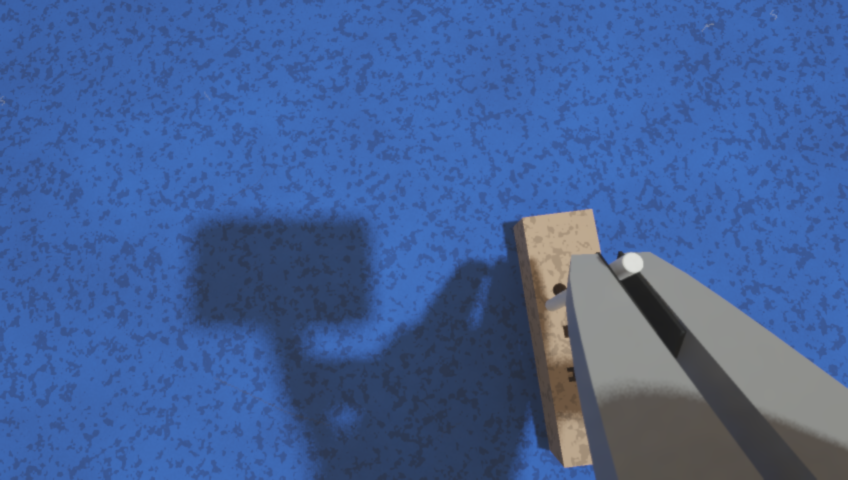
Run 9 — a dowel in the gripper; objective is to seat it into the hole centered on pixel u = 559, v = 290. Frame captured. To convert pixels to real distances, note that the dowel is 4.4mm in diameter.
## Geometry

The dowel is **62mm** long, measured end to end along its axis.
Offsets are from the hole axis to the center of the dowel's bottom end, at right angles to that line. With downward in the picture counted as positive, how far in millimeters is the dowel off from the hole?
+5.0 mm
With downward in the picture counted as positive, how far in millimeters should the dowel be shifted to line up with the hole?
-5.0 mm
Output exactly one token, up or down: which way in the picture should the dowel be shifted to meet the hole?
up
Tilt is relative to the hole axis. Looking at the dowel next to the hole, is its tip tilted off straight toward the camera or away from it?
Its tip is tilted off toward the camera.
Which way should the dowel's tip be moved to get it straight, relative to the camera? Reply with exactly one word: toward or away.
away
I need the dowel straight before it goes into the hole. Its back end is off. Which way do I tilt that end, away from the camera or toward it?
Toward the camera.
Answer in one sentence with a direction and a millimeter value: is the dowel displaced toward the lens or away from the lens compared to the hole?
It is displaced 4.9 mm toward the lens.
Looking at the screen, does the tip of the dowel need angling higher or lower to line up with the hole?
Higher
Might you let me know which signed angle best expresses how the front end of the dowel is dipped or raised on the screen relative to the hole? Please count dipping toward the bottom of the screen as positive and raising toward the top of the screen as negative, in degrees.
+7°
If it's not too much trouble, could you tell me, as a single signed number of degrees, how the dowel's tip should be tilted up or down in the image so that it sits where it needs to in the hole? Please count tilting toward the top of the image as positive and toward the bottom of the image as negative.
+7°
